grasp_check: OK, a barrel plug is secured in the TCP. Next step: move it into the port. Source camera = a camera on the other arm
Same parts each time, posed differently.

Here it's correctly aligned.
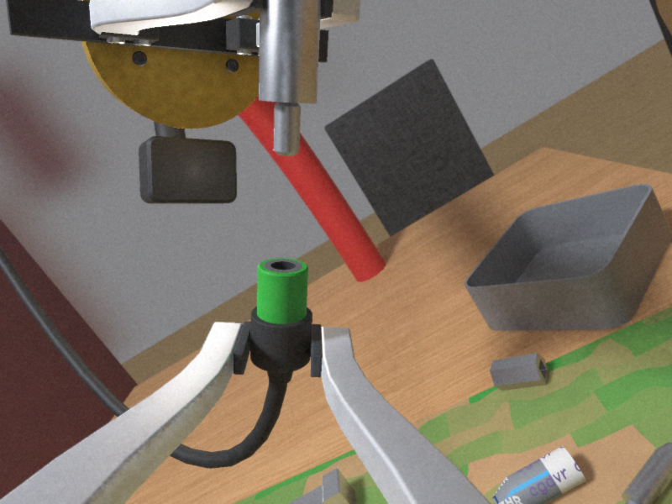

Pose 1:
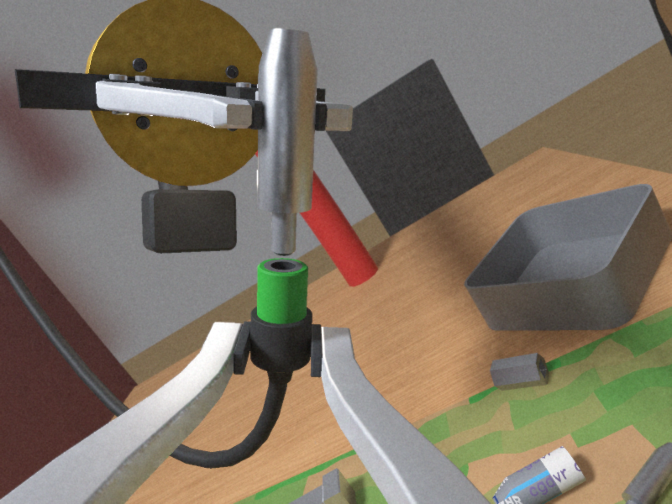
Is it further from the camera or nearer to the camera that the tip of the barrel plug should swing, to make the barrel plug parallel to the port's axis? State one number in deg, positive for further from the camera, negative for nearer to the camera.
-0.2

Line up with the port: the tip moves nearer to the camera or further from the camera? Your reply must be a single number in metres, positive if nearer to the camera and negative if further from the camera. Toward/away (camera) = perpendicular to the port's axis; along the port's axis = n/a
0.000
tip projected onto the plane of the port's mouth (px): (283, 265)
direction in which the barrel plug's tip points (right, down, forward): [-0.06, 0.95, 0.31]

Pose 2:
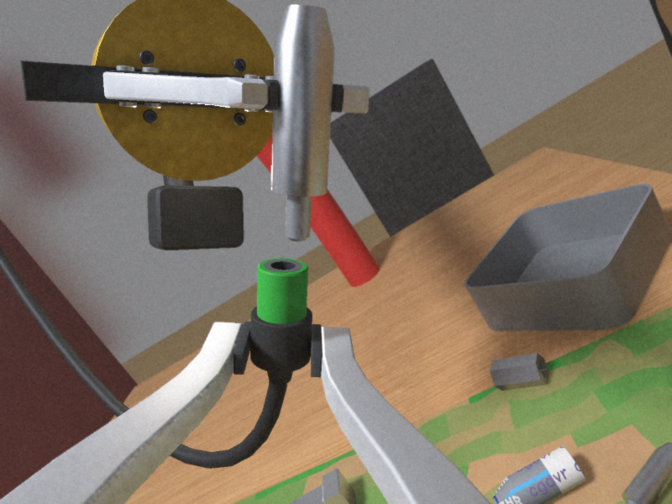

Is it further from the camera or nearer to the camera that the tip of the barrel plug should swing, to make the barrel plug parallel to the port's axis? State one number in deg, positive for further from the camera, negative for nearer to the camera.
0.0

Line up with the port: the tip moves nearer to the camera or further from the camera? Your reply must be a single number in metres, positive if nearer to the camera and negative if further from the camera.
-0.002
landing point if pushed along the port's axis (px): (296, 269)
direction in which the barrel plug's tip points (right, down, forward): [-0.06, 0.95, 0.31]

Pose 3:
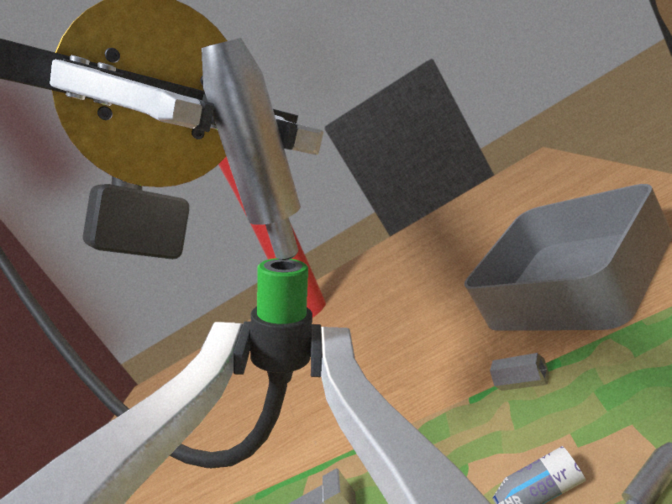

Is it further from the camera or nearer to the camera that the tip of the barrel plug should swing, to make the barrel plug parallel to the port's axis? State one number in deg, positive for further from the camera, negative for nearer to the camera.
-5.9

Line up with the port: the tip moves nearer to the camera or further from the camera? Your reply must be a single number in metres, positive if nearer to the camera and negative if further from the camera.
0.001
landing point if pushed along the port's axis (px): (287, 264)
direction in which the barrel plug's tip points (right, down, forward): [0.23, 0.88, 0.42]

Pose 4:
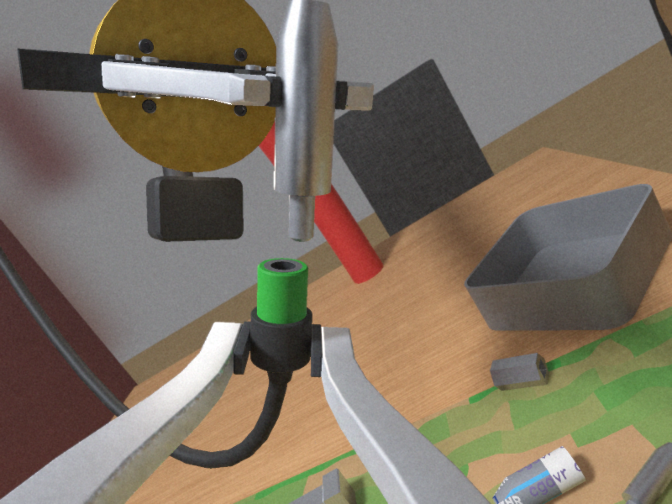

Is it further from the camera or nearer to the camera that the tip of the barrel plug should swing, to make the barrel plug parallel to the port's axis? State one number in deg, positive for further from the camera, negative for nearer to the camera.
-0.1

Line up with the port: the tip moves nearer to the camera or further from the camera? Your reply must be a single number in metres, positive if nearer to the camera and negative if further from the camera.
-0.004
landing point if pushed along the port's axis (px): (299, 272)
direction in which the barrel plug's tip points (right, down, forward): [-0.05, 0.95, 0.31]

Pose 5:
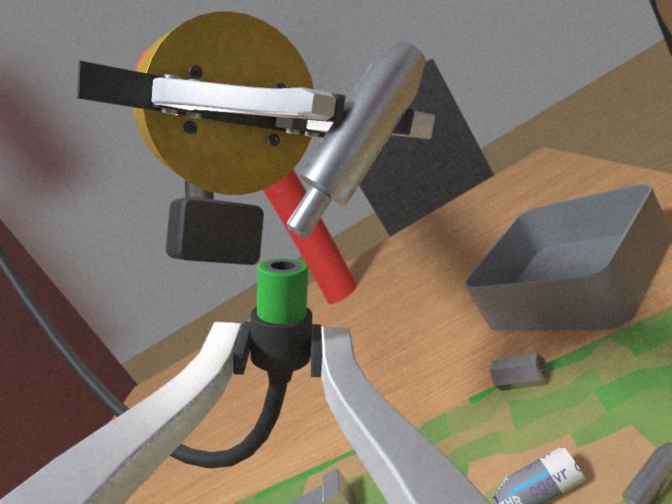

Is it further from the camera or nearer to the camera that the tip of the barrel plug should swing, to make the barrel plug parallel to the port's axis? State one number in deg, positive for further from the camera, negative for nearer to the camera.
17.3

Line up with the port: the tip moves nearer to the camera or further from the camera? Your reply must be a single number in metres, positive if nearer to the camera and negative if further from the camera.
-0.005
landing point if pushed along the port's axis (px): (294, 274)
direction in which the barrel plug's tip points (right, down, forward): [-0.53, 0.85, -0.04]

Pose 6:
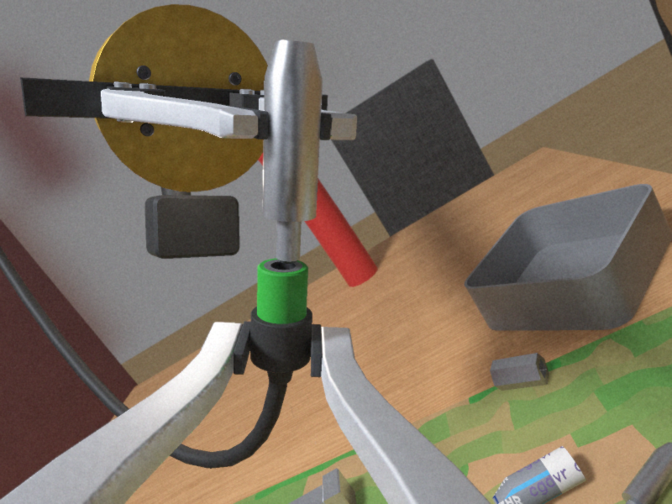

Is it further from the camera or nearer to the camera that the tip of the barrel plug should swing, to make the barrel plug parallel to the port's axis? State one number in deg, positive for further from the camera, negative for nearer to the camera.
0.0

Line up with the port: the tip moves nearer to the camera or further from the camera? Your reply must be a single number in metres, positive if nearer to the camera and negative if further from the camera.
0.000
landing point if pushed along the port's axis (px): (287, 265)
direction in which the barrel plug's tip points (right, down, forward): [-0.06, 0.95, 0.31]
